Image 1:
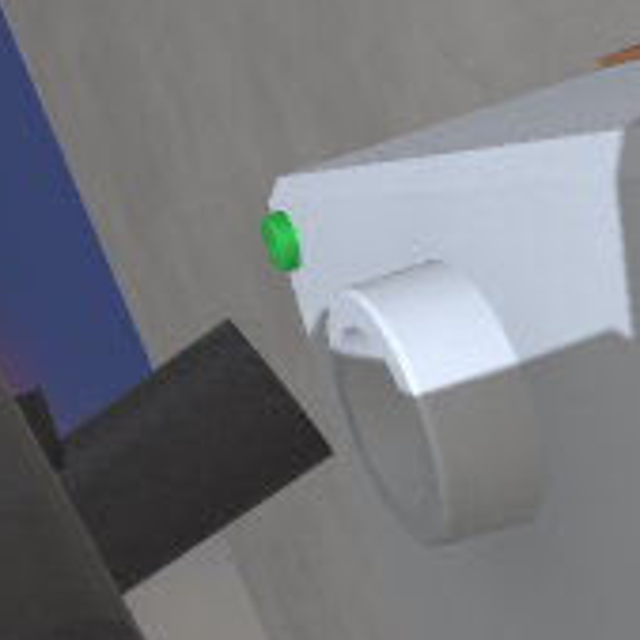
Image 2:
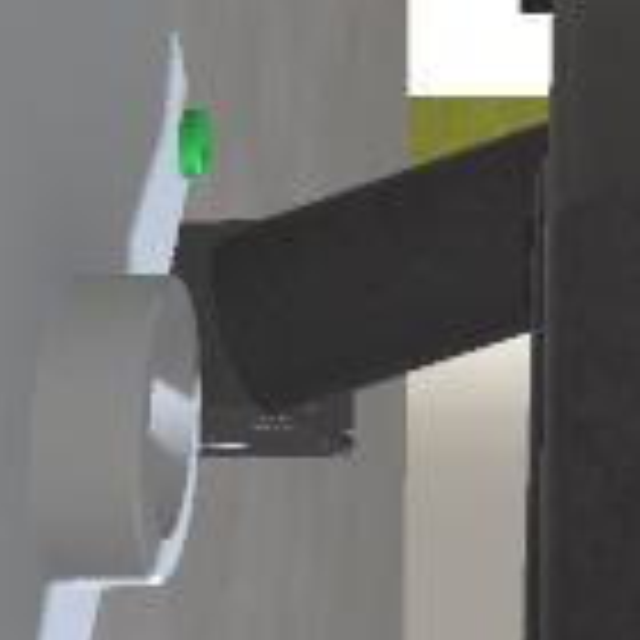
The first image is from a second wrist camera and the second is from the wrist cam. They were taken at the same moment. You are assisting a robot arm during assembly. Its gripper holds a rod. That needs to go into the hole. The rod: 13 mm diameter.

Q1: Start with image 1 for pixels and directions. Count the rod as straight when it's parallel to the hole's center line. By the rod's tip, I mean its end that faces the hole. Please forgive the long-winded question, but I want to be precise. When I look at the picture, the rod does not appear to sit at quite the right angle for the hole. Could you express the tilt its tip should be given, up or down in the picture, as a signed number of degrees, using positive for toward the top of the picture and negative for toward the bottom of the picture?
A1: -18°
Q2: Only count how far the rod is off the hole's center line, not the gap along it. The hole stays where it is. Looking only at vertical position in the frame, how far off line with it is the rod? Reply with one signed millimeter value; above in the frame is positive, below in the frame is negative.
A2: +4.5 mm
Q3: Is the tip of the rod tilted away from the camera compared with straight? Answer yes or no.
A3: no
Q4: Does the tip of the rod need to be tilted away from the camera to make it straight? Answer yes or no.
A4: yes
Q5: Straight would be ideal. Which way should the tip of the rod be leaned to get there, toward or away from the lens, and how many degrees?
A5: Away from the lens, 10°
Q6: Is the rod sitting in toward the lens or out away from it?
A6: out
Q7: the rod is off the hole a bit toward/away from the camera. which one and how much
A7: away, 9.5 mm
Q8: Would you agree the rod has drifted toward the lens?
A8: No
